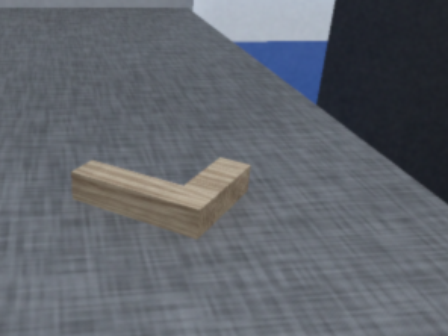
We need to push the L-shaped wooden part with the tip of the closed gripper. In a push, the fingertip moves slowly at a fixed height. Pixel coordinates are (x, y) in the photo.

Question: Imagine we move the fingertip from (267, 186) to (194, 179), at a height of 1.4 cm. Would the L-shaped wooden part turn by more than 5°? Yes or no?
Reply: Yes
